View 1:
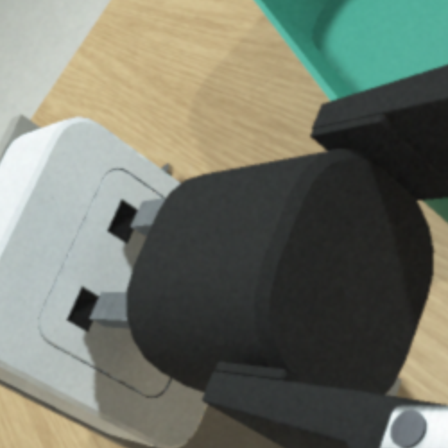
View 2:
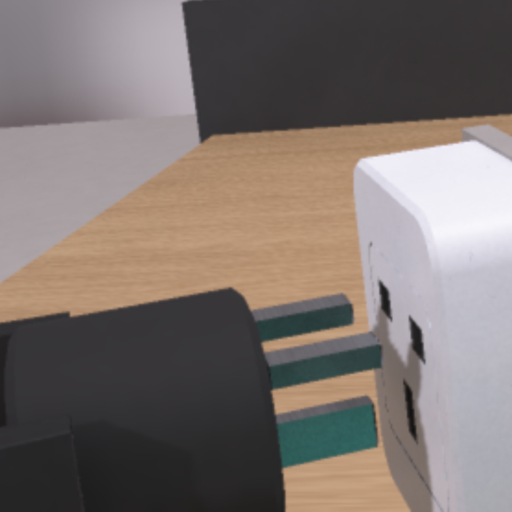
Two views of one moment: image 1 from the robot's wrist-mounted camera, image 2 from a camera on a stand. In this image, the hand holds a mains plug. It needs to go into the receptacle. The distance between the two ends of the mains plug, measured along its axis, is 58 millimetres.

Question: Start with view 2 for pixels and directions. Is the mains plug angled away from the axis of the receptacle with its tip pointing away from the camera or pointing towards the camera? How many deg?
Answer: 0.0 degrees

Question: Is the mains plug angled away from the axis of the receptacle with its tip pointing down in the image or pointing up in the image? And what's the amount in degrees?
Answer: 0.0 degrees

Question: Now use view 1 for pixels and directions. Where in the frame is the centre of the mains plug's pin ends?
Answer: [154, 284]

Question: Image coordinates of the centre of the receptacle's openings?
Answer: [136, 284]

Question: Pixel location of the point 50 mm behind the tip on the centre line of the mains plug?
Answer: [322, 282]

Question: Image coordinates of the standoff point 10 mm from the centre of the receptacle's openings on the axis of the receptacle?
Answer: [162, 284]

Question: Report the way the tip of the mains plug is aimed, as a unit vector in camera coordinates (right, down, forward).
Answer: [-0.52, -0.02, 0.85]

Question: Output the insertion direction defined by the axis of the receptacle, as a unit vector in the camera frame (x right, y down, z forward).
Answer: [-0.52, -0.02, 0.85]

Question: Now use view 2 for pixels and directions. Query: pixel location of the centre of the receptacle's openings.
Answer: [405, 370]

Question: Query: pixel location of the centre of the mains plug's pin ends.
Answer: [370, 379]

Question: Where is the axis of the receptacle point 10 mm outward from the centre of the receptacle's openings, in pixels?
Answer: [350, 382]

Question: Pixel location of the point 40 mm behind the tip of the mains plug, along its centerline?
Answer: [134, 428]

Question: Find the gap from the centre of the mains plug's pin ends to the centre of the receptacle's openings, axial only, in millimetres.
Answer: 7 mm

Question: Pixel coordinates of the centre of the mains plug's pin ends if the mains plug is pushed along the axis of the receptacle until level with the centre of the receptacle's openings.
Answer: [406, 372]

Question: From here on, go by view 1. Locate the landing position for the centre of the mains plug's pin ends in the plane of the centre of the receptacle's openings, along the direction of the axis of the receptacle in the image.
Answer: [137, 284]

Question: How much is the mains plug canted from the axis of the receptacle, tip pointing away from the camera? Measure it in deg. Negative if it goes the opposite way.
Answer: 0.0
